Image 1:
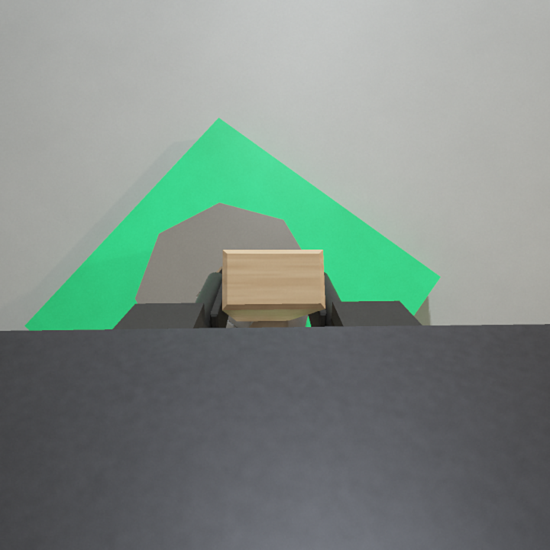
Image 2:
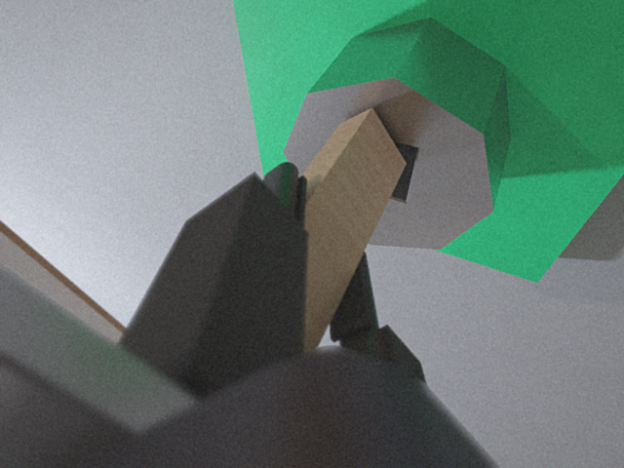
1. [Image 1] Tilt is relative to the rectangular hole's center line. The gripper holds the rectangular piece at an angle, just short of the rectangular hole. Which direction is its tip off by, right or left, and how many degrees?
Left, 3 degrees
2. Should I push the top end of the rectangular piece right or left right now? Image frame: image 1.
Left
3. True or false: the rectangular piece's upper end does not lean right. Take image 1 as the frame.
false
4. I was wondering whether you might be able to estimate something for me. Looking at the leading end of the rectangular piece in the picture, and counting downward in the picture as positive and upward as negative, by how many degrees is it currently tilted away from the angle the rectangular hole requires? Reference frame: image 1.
-3°
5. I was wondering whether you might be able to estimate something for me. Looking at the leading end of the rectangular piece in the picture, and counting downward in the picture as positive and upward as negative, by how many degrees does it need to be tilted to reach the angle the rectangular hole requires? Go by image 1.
+3°
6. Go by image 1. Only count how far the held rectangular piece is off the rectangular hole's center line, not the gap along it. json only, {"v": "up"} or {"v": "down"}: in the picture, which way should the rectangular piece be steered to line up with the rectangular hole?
{"v": "up"}
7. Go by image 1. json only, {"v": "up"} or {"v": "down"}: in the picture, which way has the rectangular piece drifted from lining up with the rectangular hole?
{"v": "down"}
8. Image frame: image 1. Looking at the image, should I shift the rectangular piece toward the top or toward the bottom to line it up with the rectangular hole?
Shift it toward the top of the image.
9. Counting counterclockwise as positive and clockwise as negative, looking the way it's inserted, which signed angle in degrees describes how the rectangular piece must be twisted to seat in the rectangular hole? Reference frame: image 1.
-39°
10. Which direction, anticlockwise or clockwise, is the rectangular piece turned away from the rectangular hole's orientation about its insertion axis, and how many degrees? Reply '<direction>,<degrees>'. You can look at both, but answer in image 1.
anticlockwise,39
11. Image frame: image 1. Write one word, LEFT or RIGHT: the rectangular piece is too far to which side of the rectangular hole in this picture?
RIGHT
